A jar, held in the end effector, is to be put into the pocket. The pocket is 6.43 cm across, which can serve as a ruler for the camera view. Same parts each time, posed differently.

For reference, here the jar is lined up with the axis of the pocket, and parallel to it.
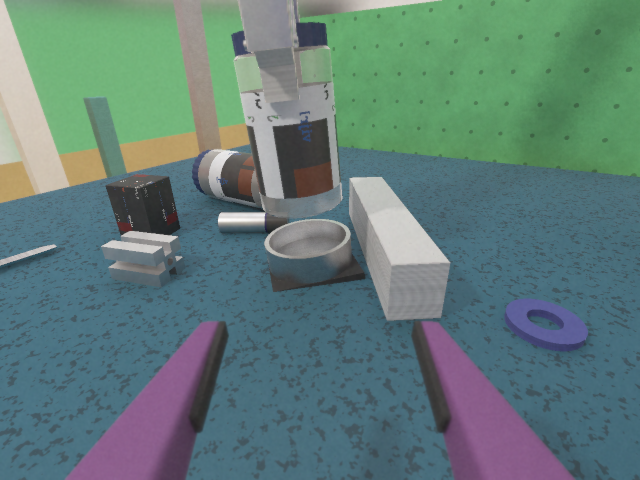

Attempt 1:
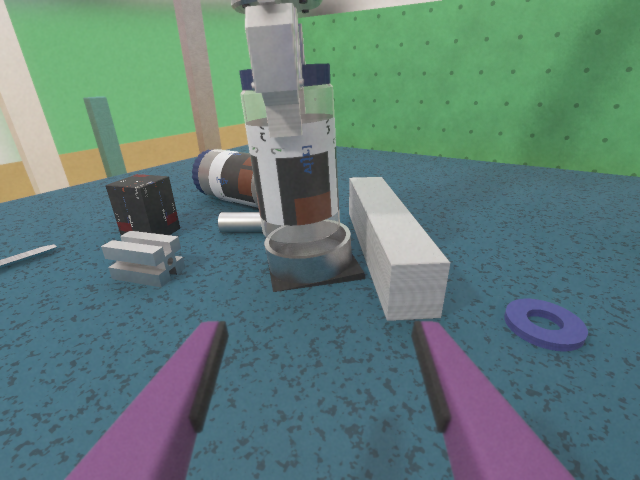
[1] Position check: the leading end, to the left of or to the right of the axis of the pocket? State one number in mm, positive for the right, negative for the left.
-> -3.8
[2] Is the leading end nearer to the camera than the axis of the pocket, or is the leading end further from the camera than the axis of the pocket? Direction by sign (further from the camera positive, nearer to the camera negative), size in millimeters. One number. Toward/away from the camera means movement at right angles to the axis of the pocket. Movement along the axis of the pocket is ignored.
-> -0.2
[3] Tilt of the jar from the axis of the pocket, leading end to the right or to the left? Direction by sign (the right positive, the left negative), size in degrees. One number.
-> -2
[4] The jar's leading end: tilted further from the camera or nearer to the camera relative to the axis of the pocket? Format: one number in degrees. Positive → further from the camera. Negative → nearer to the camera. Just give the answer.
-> -1
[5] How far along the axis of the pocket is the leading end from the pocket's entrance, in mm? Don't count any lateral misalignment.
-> 9.0 mm

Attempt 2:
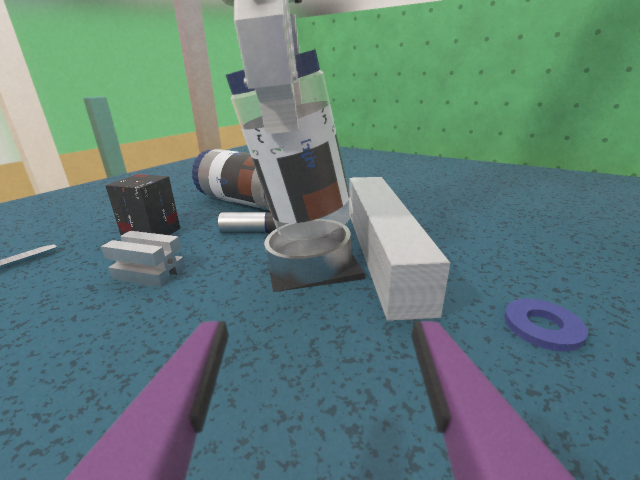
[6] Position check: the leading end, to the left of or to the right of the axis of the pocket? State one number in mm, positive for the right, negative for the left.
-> 8.2
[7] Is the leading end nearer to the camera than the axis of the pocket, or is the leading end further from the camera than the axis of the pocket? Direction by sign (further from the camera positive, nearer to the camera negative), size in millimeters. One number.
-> -0.9
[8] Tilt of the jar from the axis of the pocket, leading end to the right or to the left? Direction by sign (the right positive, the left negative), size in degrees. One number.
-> 8
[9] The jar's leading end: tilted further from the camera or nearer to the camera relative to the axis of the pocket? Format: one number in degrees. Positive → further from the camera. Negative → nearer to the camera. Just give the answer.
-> 2
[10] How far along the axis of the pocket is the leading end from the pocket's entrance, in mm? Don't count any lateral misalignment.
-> 13.9 mm

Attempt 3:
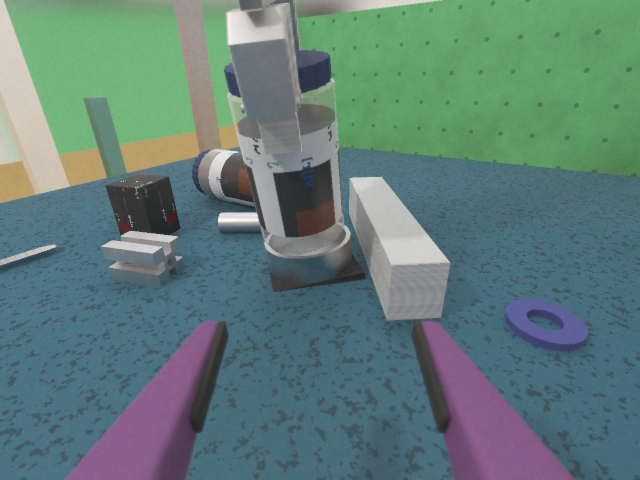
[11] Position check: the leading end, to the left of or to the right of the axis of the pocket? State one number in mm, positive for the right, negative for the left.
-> -2.3
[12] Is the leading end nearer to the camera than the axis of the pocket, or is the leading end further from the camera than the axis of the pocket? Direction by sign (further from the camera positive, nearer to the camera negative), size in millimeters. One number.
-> -14.1
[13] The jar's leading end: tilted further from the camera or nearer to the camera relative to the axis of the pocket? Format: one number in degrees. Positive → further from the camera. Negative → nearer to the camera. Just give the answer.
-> 11
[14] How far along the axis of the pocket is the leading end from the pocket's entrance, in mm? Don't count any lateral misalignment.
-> 14.2 mm

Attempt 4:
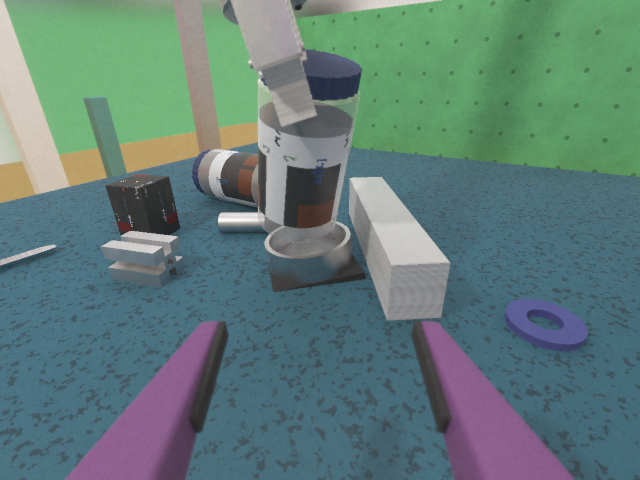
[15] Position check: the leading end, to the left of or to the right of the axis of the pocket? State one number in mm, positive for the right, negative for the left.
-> -6.3
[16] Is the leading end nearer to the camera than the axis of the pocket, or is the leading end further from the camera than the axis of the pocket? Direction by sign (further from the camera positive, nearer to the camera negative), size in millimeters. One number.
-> 2.8
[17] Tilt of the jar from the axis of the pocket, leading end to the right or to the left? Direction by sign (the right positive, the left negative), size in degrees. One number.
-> -11
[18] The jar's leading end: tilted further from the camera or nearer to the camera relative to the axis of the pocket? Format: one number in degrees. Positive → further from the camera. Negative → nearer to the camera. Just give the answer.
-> 15
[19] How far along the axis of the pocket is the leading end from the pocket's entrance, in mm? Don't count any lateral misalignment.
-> 16.1 mm

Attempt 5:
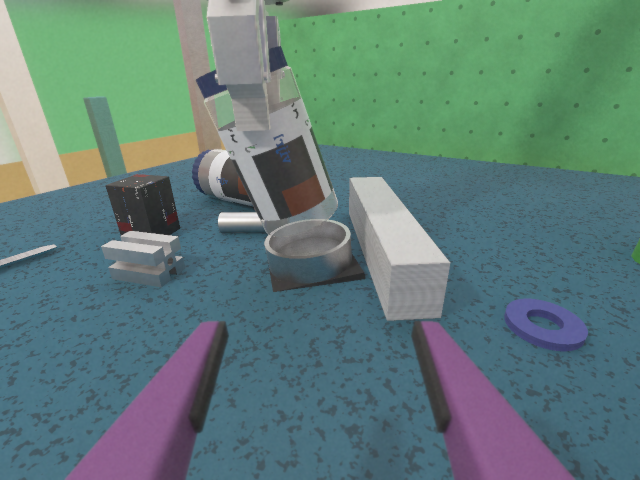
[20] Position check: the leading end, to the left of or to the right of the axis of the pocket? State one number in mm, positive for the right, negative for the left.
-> -2.2
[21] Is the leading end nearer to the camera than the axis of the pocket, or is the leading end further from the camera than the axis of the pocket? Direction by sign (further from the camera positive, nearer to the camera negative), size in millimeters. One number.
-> 1.7
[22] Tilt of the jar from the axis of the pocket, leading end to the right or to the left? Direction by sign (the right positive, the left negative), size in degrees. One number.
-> 13
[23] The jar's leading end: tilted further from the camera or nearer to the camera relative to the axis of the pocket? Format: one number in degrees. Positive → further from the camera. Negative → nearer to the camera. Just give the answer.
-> 0
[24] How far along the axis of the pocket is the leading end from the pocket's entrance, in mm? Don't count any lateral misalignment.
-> 17.4 mm
